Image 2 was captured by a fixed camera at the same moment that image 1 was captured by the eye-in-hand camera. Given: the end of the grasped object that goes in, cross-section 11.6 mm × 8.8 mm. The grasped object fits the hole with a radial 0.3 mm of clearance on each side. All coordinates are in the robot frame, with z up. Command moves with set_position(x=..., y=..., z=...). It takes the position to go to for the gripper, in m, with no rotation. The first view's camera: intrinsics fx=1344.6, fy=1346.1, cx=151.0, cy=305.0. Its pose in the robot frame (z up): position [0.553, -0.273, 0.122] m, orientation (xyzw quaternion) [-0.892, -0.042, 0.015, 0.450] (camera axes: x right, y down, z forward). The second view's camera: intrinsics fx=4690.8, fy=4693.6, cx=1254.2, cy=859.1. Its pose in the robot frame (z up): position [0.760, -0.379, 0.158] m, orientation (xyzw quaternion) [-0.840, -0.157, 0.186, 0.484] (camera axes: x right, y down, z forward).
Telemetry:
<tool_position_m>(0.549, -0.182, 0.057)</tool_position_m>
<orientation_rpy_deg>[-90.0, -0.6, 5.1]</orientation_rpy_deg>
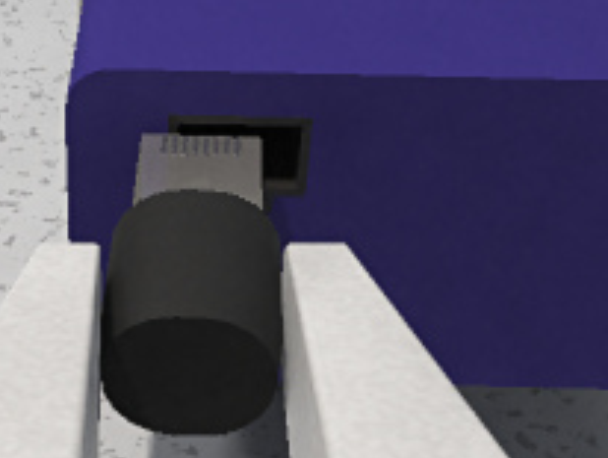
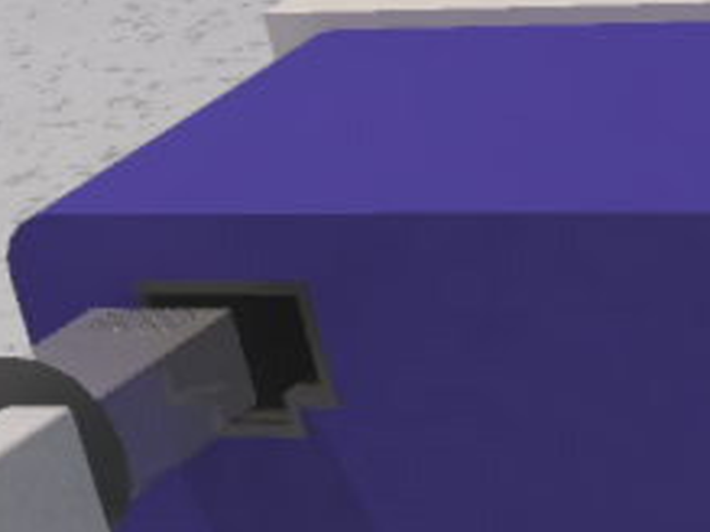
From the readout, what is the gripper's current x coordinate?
0.549

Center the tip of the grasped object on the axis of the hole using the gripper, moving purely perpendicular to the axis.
set_position(x=0.553, y=-0.182, z=0.057)
